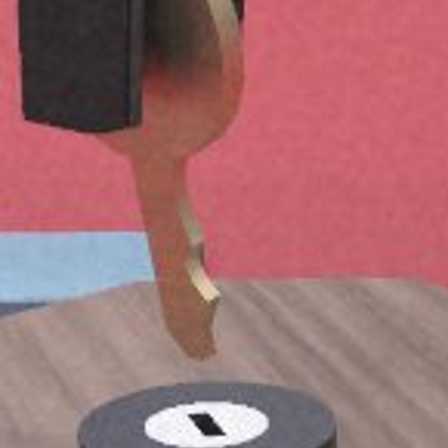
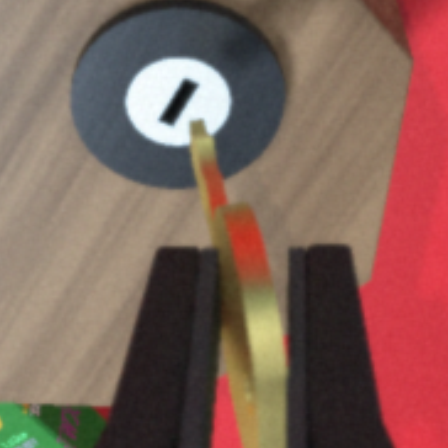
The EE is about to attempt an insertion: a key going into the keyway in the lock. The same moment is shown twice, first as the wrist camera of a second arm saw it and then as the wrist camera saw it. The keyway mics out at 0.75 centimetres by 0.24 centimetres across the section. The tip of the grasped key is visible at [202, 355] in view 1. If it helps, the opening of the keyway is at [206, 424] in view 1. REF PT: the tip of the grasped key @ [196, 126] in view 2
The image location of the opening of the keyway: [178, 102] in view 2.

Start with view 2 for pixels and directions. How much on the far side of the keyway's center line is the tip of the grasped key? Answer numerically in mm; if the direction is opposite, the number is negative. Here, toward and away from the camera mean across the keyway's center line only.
-2.3

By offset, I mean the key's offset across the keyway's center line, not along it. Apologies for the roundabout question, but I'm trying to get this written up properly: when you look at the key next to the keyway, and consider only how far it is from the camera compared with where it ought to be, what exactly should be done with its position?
Move it farther from the camera

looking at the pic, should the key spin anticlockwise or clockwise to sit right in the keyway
clockwise

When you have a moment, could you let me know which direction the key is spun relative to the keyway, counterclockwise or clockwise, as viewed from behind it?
Counterclockwise

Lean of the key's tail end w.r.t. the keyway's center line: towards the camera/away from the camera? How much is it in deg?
away, 3 deg

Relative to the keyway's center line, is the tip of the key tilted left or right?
left

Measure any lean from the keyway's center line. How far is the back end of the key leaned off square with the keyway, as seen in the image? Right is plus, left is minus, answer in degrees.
8°
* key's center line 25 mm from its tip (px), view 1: [155, 127]
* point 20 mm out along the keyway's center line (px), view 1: [197, 244]
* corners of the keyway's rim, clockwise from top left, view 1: [186, 414], [207, 411], [227, 435], [205, 438]
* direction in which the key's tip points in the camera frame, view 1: [0.21, 0.91, 0.35]
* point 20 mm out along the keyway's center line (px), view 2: [177, 197]
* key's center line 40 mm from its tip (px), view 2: [259, 376]
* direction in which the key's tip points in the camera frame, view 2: [-0.24, -0.49, 0.84]
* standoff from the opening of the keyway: 8.9 mm
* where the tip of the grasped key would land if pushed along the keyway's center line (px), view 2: [196, 86]
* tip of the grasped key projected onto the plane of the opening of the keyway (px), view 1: [206, 435]
